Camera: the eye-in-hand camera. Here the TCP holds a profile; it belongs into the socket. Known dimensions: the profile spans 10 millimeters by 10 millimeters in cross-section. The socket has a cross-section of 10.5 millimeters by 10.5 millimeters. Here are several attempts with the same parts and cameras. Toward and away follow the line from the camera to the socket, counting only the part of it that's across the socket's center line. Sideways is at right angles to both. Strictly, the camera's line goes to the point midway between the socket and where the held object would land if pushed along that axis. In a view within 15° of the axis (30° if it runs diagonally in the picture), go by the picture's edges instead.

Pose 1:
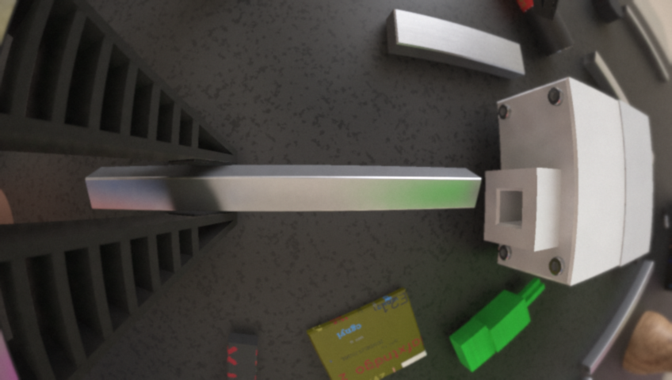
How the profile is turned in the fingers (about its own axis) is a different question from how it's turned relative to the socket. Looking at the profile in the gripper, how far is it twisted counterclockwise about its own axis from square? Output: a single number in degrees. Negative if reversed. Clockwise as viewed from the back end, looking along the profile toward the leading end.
-22
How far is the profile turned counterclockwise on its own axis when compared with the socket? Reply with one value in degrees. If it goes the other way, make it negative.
-22
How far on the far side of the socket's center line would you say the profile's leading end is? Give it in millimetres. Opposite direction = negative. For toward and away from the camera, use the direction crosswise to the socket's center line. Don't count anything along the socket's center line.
8.7
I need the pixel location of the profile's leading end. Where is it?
(469, 187)

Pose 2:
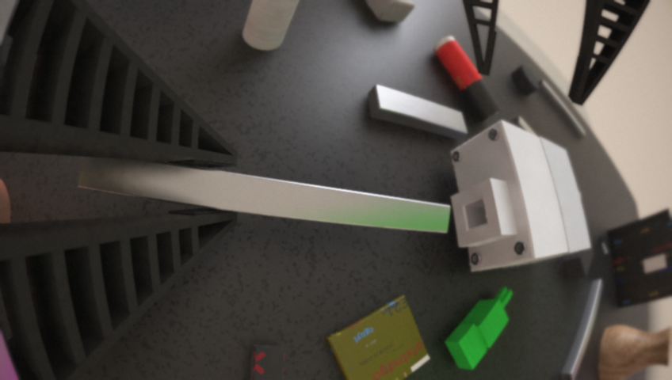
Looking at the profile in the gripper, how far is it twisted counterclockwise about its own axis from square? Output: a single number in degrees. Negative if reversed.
-1
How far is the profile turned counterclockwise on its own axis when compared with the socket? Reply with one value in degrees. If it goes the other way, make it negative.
-20
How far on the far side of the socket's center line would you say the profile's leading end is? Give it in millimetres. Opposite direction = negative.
-1.4
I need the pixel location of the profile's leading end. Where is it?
(439, 218)

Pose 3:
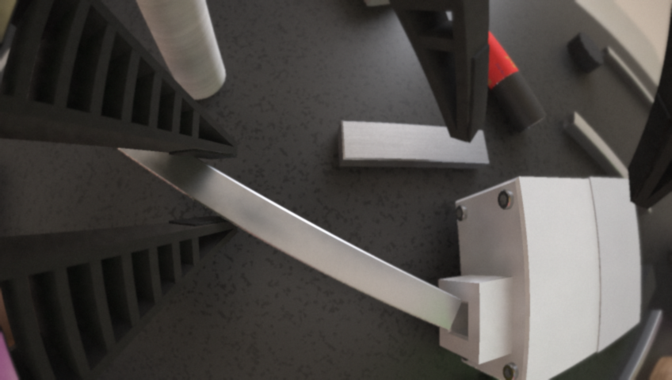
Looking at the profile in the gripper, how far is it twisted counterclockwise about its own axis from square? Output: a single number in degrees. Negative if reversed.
14
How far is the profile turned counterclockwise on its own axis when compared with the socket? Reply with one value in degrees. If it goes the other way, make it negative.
0
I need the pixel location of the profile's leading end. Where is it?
(447, 312)

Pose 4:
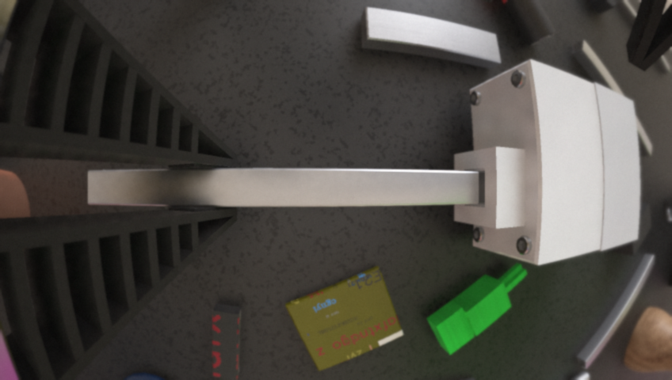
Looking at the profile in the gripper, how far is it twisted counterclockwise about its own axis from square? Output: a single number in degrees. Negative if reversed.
0
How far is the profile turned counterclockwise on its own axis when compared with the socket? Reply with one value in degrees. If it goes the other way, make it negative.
0
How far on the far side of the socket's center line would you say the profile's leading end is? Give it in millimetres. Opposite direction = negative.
0.0
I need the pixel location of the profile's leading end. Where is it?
(469, 187)

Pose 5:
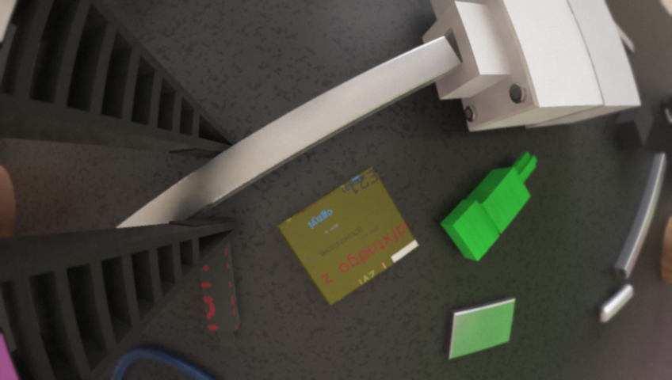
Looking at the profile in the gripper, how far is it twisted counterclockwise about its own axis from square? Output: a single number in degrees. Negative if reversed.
-2
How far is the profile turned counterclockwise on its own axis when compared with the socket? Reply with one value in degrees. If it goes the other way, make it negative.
-2
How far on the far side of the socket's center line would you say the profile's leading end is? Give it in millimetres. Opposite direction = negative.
-2.4
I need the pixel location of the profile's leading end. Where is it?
(446, 55)

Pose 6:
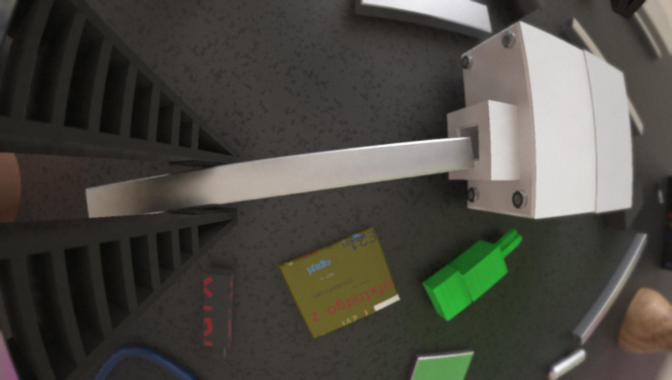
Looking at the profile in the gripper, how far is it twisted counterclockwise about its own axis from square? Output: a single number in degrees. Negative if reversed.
0
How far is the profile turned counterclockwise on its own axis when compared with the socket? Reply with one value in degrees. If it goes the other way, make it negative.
2
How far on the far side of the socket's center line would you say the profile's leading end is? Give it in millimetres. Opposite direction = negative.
0.8
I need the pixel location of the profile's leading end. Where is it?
(463, 153)

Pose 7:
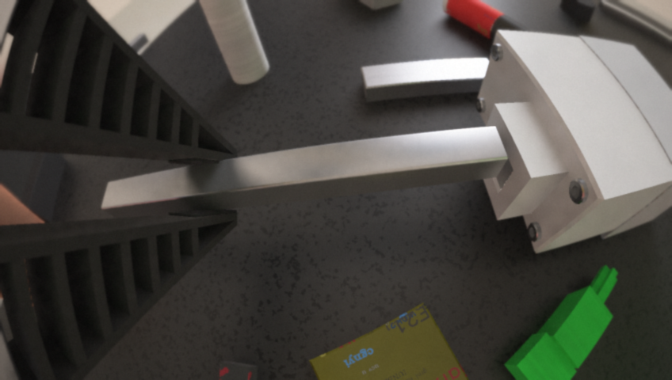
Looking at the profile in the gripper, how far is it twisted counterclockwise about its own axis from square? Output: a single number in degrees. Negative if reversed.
27
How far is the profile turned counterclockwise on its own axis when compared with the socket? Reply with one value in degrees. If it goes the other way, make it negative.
-2
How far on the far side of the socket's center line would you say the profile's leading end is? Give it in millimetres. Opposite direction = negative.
-5.6
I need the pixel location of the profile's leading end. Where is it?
(495, 152)

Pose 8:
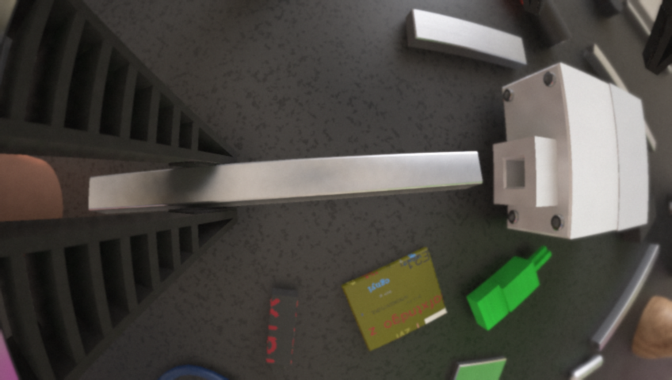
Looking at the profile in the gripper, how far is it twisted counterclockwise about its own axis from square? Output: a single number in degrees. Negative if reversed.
10
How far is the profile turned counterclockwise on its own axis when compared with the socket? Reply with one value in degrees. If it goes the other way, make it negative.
10
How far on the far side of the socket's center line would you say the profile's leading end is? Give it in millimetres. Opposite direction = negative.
-4.8
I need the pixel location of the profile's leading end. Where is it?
(471, 170)
